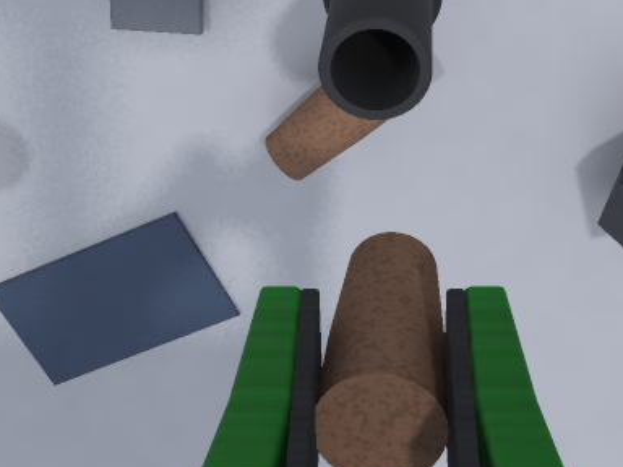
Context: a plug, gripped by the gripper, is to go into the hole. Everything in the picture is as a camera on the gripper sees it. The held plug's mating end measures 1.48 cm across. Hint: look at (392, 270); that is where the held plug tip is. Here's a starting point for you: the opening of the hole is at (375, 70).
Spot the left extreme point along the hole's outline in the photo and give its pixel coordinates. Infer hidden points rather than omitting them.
(330, 67)
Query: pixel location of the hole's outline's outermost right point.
(420, 73)
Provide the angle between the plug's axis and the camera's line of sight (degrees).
33°
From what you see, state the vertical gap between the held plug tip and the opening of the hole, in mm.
40.3 mm
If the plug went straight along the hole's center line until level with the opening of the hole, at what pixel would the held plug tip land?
(399, 133)
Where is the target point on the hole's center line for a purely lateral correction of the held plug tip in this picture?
(363, 196)
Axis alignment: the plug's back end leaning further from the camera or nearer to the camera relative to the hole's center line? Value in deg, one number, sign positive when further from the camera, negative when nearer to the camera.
-2
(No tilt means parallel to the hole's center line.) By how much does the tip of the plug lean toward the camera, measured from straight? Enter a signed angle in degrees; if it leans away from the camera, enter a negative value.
-2°
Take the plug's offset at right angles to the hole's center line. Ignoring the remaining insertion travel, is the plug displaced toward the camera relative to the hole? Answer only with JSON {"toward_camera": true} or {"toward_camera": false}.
{"toward_camera": false}
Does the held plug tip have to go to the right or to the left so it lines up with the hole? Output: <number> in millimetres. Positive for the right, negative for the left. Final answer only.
-4.8
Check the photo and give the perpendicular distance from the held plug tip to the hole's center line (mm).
12.6 mm
